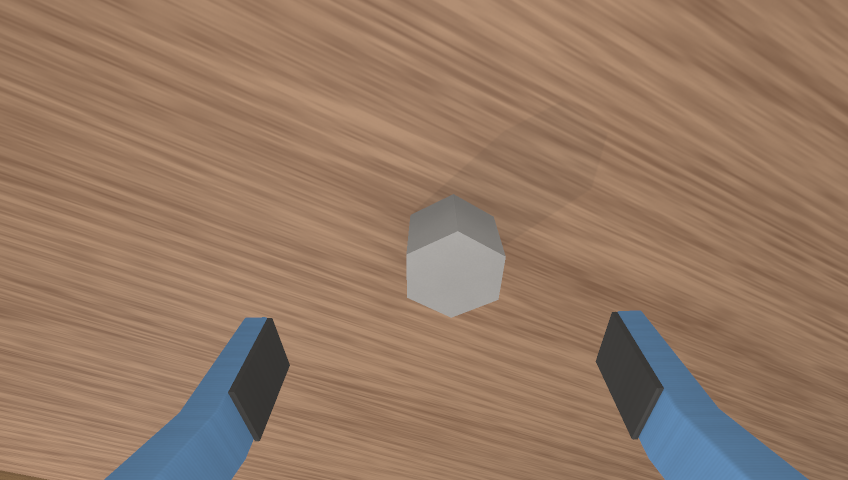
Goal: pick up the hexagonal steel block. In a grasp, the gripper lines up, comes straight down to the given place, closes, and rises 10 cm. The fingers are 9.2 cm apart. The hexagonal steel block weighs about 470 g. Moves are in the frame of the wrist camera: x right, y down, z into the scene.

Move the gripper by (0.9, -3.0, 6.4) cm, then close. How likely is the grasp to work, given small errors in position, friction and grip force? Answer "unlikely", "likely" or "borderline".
likely

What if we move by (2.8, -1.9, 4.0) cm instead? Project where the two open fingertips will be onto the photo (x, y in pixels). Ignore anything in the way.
(391, 267) and (625, 262)

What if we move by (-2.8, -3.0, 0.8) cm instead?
(205, 238) and (499, 231)

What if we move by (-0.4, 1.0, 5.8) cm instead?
(324, 328) and (529, 325)

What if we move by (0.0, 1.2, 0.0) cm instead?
(280, 383) and (601, 380)

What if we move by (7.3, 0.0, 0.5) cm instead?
(528, 337) and (842, 332)

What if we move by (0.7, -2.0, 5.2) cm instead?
(344, 263) and (557, 258)

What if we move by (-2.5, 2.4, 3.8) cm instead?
(257, 374) and (489, 371)
